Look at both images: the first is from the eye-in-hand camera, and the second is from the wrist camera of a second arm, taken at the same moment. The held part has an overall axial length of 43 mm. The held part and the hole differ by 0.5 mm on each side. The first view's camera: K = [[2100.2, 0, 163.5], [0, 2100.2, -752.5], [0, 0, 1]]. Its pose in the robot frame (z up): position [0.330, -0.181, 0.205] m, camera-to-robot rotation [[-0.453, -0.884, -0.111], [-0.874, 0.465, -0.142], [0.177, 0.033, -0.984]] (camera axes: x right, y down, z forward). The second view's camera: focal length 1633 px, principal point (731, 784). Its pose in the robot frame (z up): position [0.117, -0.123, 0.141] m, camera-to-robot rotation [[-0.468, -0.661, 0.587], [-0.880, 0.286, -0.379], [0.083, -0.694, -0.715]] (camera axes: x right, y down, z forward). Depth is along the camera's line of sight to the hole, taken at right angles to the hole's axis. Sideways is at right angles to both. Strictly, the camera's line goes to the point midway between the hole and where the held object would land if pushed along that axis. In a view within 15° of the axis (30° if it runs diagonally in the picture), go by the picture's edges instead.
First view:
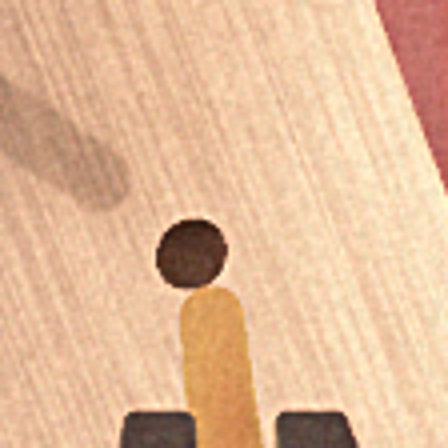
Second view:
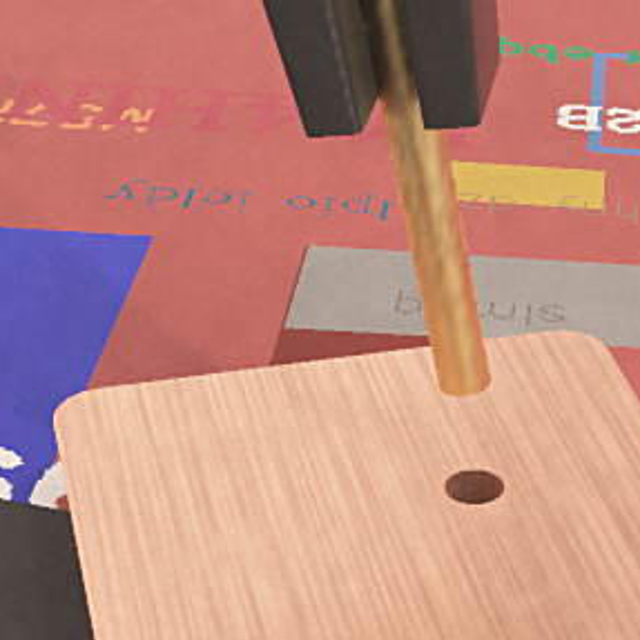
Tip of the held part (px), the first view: (211, 318)
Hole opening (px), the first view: (191, 254)
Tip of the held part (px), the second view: (465, 383)
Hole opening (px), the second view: (474, 486)
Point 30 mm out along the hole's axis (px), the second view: (463, 192)
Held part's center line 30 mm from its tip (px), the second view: (399, 47)
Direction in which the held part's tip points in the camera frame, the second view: [0.07, 0.74, 0.67]
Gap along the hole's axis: 1.10 cm
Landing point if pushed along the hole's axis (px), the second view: (469, 481)
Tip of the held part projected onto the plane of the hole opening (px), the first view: (184, 244)
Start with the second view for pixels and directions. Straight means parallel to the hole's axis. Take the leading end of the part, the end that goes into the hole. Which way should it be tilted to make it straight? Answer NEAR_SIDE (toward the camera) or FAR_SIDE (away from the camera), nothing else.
FAR_SIDE
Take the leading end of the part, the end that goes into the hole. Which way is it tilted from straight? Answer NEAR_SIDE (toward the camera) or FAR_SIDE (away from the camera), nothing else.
NEAR_SIDE
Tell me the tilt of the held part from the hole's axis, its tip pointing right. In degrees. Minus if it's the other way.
8
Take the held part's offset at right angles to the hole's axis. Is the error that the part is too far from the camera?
Yes
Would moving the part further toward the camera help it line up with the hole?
Yes
